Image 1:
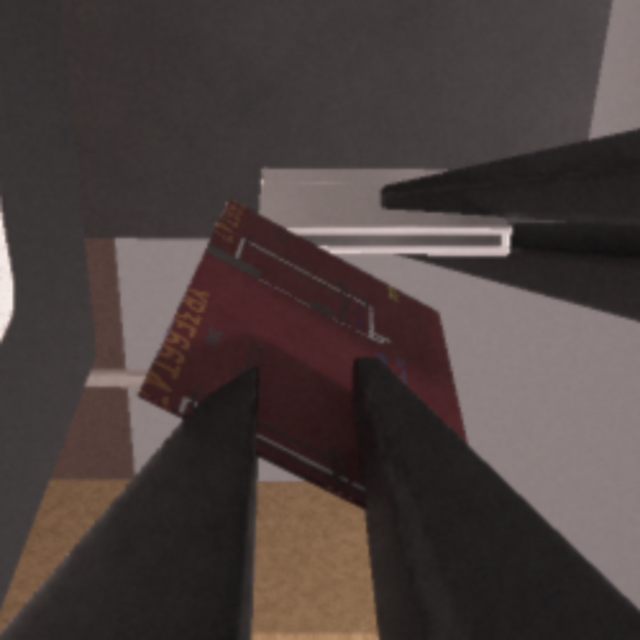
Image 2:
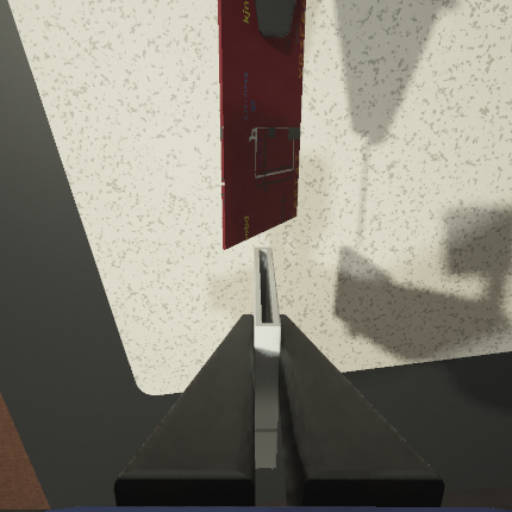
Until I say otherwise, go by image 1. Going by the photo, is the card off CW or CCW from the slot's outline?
It's off 28.3° CW.
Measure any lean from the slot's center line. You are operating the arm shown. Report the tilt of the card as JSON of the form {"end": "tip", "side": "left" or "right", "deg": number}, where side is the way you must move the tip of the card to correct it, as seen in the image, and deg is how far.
{"end": "tip", "side": "left", "deg": 4.3}
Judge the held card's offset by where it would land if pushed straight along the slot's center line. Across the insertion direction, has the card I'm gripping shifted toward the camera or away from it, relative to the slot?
It has shifted toward the camera.
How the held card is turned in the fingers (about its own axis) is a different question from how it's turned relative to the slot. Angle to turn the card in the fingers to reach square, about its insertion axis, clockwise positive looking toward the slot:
-28.3°
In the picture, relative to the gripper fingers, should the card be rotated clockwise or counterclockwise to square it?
It should be rotated counterclockwise.
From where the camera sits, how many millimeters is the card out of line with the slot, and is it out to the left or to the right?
11.9 mm, to the left
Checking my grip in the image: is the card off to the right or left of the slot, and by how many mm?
Left, 11.9 mm
